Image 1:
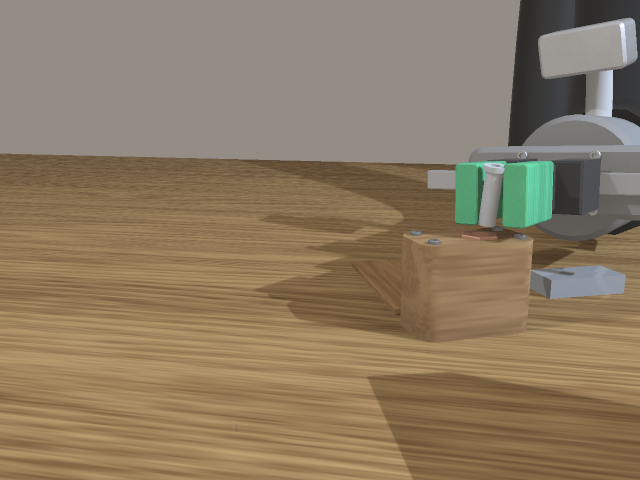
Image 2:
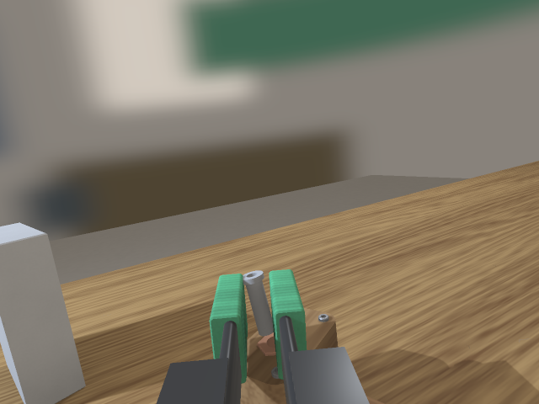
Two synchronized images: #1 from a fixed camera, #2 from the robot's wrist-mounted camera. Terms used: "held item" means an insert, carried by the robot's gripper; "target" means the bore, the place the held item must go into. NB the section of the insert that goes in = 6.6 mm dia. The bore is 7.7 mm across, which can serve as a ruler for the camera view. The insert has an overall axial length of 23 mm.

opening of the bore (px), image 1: (479, 233)
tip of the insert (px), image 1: (486, 224)
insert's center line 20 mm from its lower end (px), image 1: (494, 174)
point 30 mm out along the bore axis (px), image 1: (483, 156)
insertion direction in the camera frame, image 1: [-0.01, 0.98, 0.21]
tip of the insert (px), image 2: (266, 331)
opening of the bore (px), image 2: (276, 341)
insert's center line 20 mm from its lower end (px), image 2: (254, 283)
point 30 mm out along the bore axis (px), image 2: (266, 269)
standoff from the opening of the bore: 4 mm
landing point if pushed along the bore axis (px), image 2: (268, 341)
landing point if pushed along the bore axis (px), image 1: (486, 235)
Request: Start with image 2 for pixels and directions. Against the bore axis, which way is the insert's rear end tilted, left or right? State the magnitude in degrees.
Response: left, 7°
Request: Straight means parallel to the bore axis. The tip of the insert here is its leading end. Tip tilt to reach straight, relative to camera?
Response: 5° away from the camera.
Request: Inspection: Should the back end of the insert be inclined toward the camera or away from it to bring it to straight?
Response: The back end should be inclined 5° toward the camera.
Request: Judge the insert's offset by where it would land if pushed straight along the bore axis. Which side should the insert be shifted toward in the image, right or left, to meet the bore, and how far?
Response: Right, 3 mm
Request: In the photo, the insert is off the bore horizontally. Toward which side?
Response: The left side
